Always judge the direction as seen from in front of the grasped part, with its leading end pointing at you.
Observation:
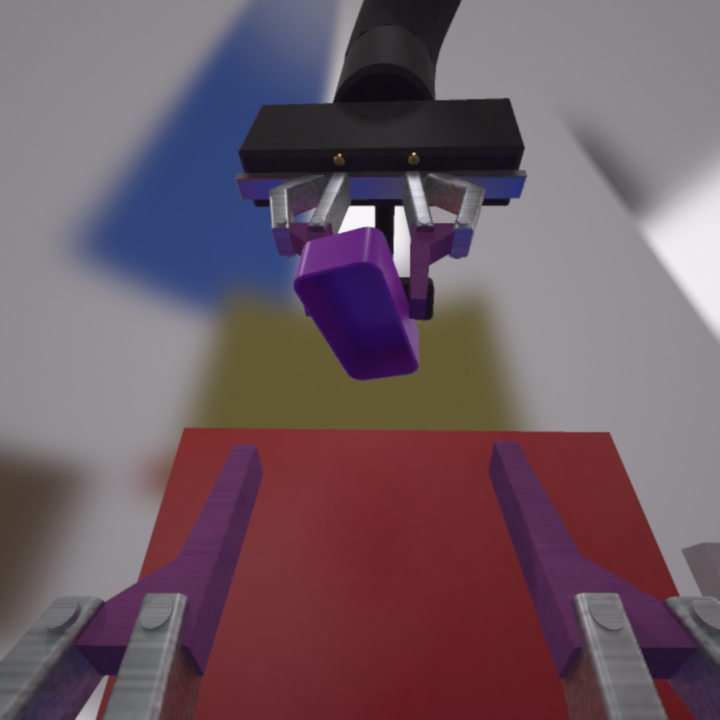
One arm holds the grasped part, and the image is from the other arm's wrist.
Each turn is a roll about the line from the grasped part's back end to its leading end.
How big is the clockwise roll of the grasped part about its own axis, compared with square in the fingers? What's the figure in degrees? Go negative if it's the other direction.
-16.7

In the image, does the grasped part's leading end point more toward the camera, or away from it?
Toward

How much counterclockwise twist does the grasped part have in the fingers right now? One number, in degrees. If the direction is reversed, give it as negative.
+16.7
